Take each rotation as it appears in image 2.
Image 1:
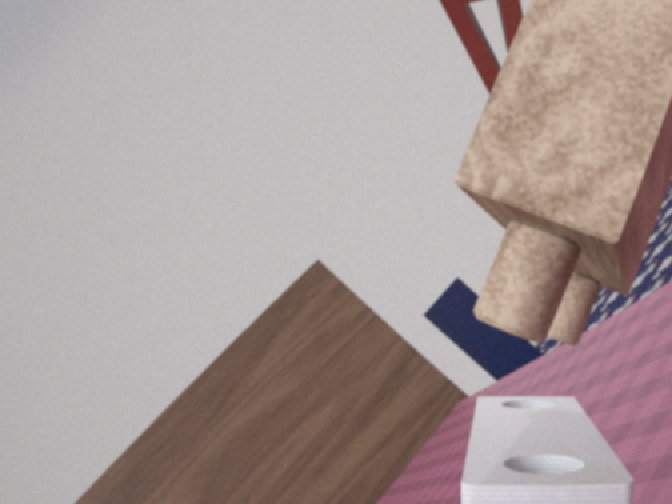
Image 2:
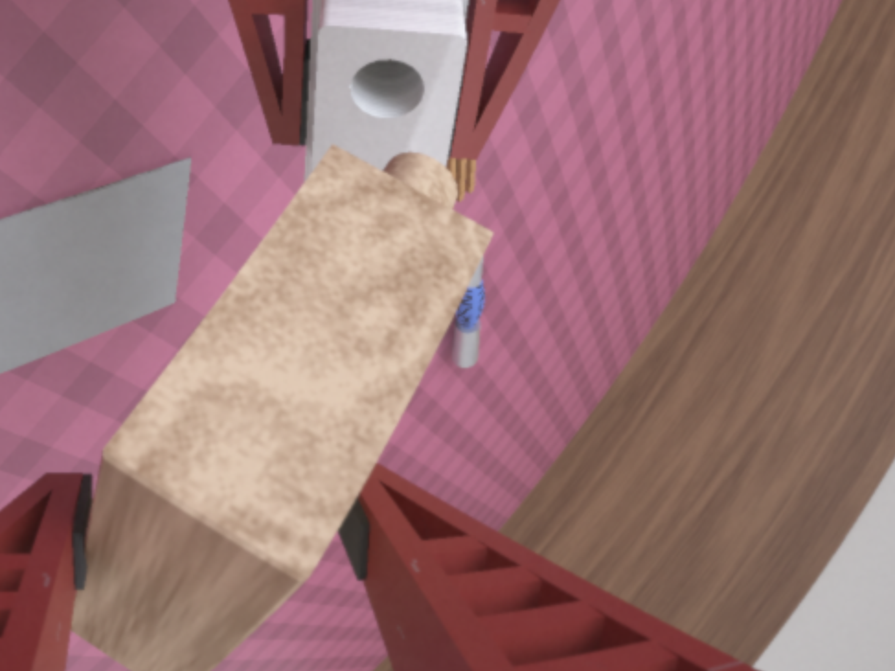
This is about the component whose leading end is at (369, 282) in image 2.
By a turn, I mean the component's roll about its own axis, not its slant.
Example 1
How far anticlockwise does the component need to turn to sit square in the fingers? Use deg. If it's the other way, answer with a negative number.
9.0

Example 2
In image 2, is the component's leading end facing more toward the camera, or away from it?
Away

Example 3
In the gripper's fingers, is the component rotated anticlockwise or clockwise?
Clockwise
